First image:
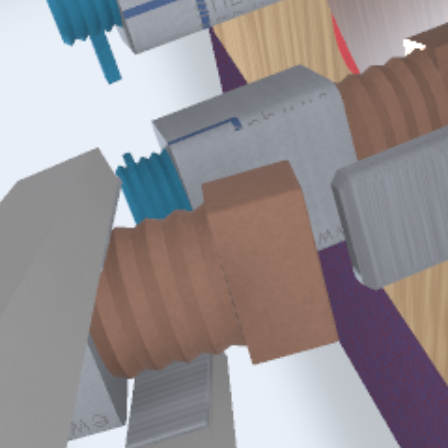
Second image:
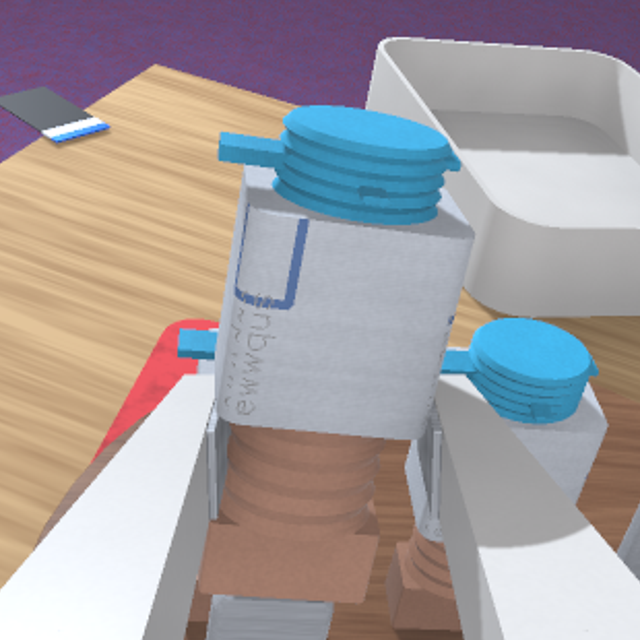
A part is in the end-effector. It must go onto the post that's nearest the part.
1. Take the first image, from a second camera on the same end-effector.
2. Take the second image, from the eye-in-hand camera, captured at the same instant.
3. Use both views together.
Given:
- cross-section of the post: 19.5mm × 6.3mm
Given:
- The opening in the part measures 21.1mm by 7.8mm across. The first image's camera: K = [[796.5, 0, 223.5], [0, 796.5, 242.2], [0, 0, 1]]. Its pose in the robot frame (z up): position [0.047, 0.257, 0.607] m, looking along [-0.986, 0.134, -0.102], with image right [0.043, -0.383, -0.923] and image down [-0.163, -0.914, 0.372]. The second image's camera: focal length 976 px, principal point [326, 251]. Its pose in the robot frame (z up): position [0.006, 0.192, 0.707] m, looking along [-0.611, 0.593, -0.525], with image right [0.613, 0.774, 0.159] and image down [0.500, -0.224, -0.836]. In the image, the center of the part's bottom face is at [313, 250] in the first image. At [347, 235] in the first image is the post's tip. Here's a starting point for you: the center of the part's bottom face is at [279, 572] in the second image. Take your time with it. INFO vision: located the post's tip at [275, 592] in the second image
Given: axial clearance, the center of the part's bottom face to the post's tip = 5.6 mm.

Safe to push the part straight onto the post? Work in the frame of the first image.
No. Swing the part's tail end 6.5° toward the bottom of the picture and 7.7° toward the viewer, pivoting on its leading end. Then guide it straight on.
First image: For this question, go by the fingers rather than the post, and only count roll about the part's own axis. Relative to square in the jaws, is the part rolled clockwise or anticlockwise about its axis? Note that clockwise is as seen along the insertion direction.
Anticlockwise
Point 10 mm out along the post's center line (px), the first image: [284, 260]
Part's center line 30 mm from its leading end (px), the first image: [117, 306]
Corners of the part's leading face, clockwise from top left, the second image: [198, 540], [353, 551], [364, 605], [197, 594]
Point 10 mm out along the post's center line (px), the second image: [283, 550]
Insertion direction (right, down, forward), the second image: [-0.16, 0.84, 0.52]
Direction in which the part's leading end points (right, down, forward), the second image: [-0.18, 0.91, 0.37]
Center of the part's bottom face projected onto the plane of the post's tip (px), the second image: [274, 595]
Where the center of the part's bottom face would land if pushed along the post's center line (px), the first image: [348, 236]
